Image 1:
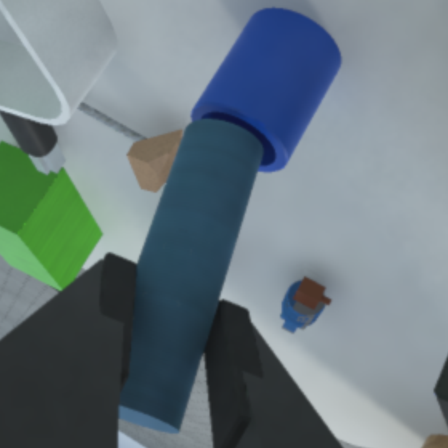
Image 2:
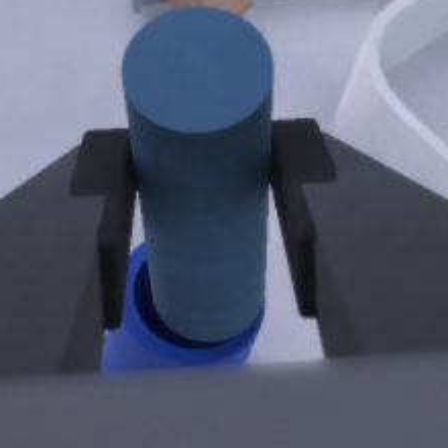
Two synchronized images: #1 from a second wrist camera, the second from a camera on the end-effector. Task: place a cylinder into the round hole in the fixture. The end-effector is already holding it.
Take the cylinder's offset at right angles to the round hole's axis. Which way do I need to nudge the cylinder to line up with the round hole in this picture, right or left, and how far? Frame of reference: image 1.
Right, 2.2 mm

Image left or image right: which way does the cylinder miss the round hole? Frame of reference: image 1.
Image left

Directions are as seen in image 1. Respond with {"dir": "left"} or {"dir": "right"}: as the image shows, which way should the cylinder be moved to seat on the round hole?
{"dir": "right"}

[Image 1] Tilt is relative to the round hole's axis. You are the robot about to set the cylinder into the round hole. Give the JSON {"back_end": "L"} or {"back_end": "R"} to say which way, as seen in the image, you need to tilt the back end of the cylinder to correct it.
{"back_end": "L"}

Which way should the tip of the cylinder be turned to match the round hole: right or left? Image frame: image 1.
Right

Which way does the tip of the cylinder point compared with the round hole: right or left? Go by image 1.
Left

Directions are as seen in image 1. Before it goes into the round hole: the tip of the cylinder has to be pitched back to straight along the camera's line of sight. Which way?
Toward the lens

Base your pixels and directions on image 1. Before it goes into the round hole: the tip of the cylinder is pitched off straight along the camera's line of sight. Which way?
Away from the lens

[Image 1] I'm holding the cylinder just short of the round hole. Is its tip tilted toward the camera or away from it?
Away from the camera.
